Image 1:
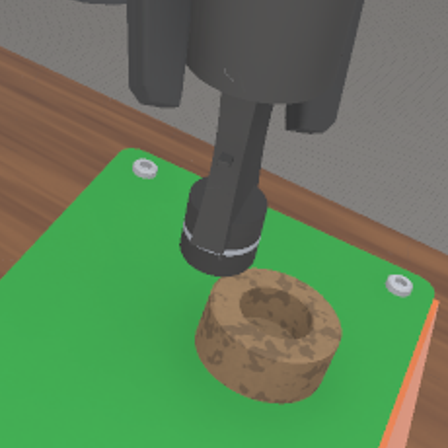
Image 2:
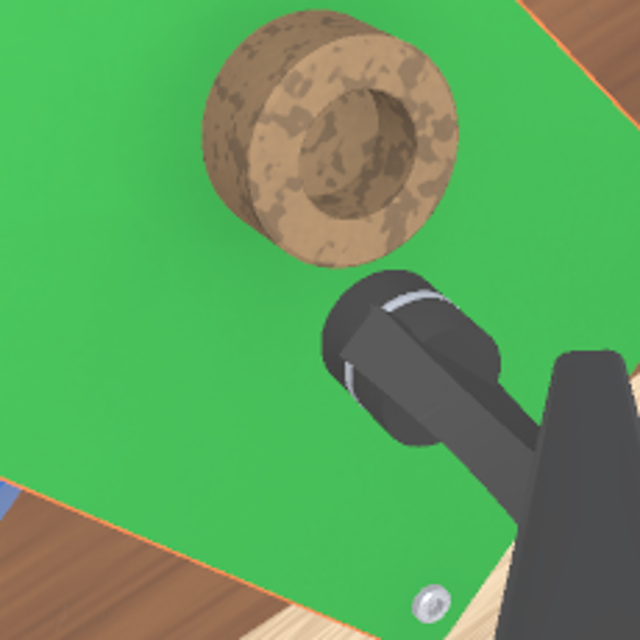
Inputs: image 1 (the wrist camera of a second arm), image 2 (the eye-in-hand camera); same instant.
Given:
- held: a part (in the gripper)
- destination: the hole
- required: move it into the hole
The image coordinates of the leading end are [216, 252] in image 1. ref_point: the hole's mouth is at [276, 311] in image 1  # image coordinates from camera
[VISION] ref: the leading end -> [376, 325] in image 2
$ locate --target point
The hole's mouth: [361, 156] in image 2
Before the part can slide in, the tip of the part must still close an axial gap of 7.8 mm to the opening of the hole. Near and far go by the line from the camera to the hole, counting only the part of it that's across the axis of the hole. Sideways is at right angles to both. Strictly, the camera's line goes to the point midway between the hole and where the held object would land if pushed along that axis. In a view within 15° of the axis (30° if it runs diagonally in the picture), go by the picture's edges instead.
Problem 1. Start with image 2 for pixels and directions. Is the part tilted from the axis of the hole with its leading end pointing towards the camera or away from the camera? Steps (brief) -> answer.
Leading end at [376, 325]
10 mm back along its center line: [452, 396]
If it were straight, that would be at [453, 381]
The difference has a component of 8.5 px away from the camera
At about 10.46 px/mm, that's 8.5 / 10.46 = 0.8 mm
Its rear end leans asin(0.8 / 10) = 5° that way, so its leading end points towards the camera
So: towards
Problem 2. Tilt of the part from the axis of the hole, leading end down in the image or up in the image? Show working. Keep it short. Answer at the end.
Leading end at [376, 325]
10 mm back along its center line: [452, 396]
If it were straight, that would be at [453, 381]
The difference has a component of 13.4 px down in the image
At about 14.5 px/mm, that's 13.4 / 14.5 = 0.9 mm
Its rear end leans asin(0.9 / 10) = 5° that way, so its leading end points up in the image
So: up
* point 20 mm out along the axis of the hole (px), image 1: [326, 193]
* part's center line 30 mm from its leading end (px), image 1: [260, 54]
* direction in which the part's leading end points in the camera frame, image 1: [-0.10, 0.78, 0.61]
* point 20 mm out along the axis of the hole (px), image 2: [519, 249]
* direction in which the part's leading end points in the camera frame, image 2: [-0.60, -0.52, 0.61]
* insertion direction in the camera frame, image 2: [-0.61, -0.41, 0.68]
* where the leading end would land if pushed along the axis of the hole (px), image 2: [323, 286]
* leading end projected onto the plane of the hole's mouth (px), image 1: [200, 296]
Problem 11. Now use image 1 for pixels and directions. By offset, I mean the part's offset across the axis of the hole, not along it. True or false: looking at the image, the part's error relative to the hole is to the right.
False
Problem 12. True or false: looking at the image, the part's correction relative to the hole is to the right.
True
